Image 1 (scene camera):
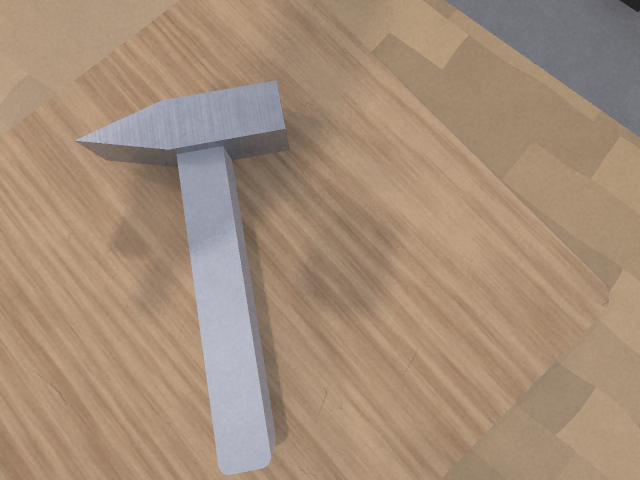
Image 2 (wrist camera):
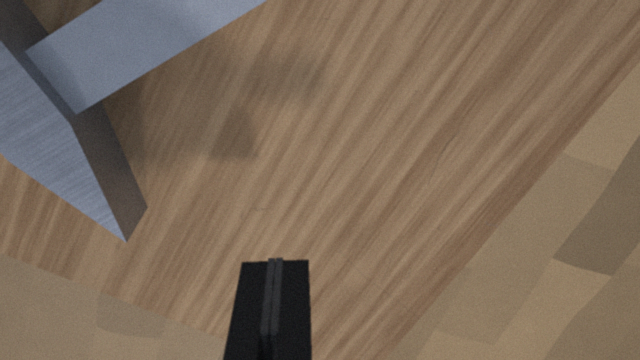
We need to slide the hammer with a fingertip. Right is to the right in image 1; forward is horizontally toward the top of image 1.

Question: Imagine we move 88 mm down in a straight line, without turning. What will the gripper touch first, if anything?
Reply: The table
